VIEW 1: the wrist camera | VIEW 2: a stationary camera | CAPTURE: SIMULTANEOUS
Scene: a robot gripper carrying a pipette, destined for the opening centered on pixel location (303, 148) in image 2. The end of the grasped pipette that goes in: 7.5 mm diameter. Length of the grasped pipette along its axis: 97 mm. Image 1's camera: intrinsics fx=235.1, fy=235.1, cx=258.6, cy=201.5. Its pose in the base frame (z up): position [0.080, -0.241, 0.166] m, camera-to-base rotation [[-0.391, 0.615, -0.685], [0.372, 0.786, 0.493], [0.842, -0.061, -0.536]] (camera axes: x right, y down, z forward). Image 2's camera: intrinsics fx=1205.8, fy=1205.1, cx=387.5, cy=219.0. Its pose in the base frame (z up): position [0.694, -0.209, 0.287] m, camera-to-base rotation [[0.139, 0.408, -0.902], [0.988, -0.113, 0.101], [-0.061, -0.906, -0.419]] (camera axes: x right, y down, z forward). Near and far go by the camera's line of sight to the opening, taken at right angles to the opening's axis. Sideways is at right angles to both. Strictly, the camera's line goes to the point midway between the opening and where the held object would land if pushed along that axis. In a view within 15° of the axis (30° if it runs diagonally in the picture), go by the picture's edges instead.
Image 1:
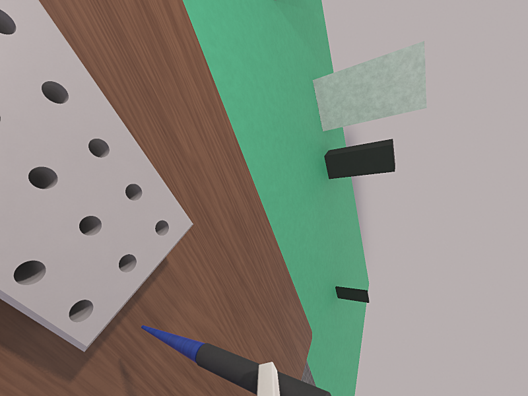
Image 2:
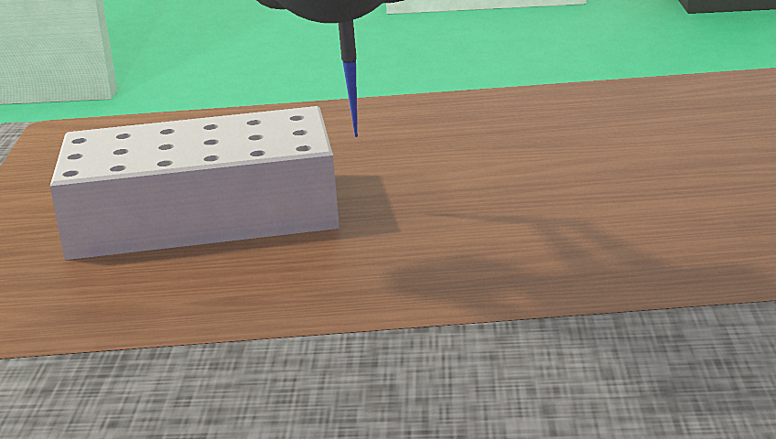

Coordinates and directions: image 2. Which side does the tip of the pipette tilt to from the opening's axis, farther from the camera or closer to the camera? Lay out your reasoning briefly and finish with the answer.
Tip at (356, 136)
50 mm back along its center line: (348, 51)
If it were straight, that would be at (349, 50)
The difference has a component of 0.8 px closer to the camera
At about 0.53 px/mm, that's 0.8 / 0.53 = 1.5 mm
Its back end leans asin(1.5 / 50) = 2° that way, so its tip points farther from the camera
Answer: Farther
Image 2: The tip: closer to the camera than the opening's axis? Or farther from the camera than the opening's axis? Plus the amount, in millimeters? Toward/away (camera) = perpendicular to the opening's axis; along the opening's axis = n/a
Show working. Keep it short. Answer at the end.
Image 2: tip at (356, 136), opening at (303, 148)
Image 1: tip at (142, 326), opening at (81, 310)
Let g be the gap along the axis, d the offset away from image 2's camera, and s the offset to the right in image 2
s ≈ 29.8 mm
In image 2 it looks 4.0 mm out along the axis: 0.93 g + 0.36 d - 0.01 s = 4.0
In image 1 it looks -3.9 mm across the axis (down is positive): -0.97 d + 0.24 s = -3.9
Solving: g = 0.2 mm, d = 11.4 mm
Answer: Farther, 11.4 mm
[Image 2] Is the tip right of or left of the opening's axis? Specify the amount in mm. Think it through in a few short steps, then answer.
Tip at (356, 136), opening at (303, 148)
Gap along the axis ≈ 0.2 mm
Pushed straight in, it lands at (356, 136)
Its miss has a component of 53.5 px right
Scale that way ≈ 1.79 px/mm
Offset = 53.5 / 1.79 = 29.9 mm
Answer: Right, 29.9 mm
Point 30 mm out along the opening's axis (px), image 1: (118, 326)
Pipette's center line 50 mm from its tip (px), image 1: (211, 357)
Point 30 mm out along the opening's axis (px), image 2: (298, 97)
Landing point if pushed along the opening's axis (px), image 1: (142, 326)
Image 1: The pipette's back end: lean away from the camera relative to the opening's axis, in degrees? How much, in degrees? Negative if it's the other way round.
-1
